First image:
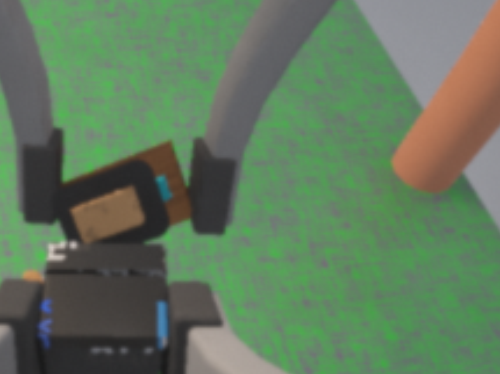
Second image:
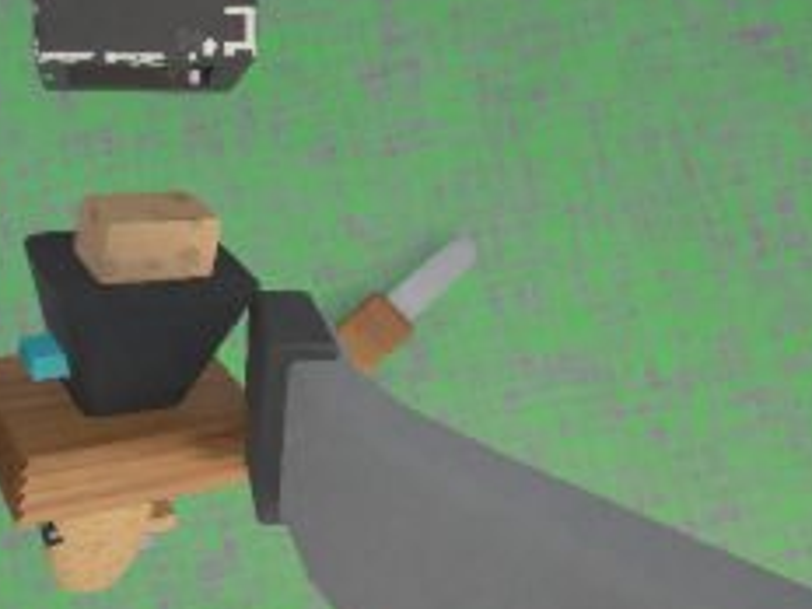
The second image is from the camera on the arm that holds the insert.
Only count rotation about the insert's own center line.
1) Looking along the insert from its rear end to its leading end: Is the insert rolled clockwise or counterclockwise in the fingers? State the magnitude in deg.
25° clockwise

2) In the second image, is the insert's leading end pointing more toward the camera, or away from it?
toward
